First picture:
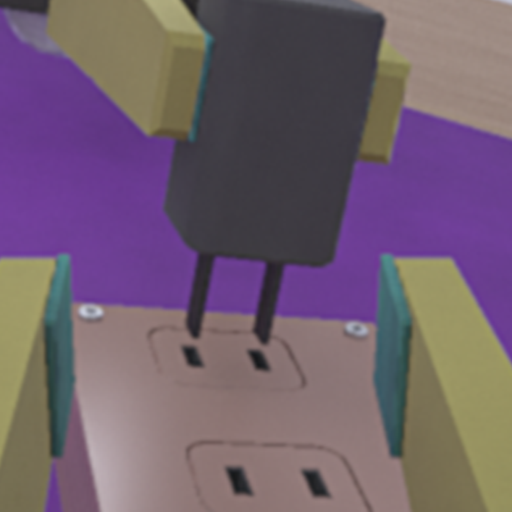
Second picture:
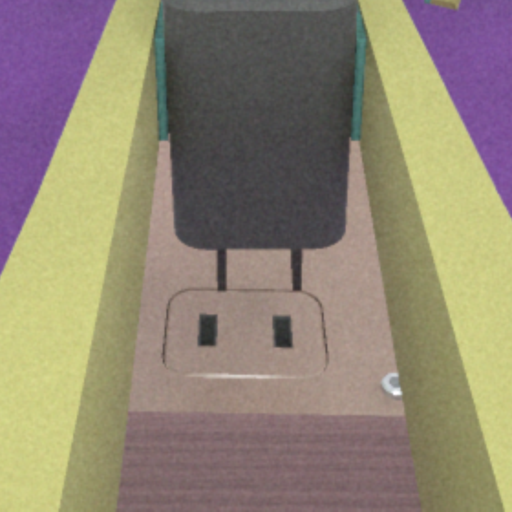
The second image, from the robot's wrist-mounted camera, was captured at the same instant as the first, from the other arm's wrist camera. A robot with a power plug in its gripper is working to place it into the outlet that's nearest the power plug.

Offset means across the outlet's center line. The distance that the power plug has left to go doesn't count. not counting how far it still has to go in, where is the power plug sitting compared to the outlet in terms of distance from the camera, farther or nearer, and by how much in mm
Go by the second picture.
farther, 4.8 mm

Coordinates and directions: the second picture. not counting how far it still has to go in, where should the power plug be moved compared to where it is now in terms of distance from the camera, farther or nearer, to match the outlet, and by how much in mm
nearer, 4.8 mm

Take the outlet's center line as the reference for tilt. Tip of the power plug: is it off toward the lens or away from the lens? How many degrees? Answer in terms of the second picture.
Away from the lens, 7°

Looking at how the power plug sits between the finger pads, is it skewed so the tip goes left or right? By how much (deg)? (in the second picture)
Right, 1°

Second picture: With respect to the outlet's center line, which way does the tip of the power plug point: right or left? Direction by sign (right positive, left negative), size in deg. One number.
2

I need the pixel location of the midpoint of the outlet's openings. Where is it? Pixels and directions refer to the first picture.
(225, 358)

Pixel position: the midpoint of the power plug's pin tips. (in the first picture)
(226, 336)

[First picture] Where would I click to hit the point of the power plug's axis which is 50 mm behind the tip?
(280, 60)

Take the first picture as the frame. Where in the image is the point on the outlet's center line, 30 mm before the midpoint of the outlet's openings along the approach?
(256, 208)

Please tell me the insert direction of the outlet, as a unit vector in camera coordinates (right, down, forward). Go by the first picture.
[-0.17, 0.91, 0.39]

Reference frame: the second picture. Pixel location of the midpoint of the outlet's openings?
(245, 330)

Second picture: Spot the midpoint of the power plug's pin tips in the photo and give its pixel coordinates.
(259, 279)

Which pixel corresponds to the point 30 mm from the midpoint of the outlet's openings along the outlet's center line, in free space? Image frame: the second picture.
(249, 178)

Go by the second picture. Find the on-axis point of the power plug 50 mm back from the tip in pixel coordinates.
(258, 26)

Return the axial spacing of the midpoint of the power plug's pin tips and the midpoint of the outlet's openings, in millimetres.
6.9 mm

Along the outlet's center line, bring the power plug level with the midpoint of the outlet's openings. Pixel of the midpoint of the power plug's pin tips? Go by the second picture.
(257, 312)

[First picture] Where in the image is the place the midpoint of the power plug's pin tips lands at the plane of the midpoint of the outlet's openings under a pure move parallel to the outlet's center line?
(219, 370)

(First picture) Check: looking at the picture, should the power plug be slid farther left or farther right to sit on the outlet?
Farther right
